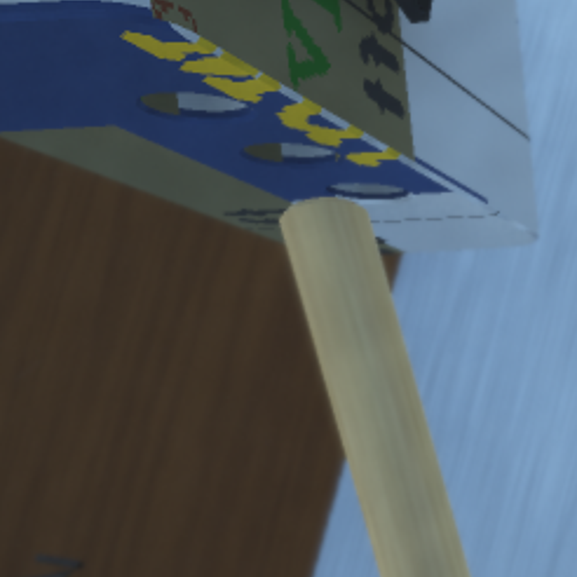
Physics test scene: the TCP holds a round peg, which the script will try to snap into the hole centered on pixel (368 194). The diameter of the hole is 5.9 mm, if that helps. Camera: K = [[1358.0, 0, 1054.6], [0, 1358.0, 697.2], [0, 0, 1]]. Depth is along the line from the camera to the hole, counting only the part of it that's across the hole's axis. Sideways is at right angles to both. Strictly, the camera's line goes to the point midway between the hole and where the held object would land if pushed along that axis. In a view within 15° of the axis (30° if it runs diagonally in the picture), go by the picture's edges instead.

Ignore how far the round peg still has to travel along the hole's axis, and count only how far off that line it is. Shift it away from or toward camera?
Away

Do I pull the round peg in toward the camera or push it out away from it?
Push it out away from the camera, 15 mm.

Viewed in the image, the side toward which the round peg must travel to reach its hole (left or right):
Right

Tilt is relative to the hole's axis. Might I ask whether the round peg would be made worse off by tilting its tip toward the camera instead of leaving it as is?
No

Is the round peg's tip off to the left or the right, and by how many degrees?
The left, 8°

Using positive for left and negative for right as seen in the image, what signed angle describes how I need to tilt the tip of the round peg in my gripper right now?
-8°
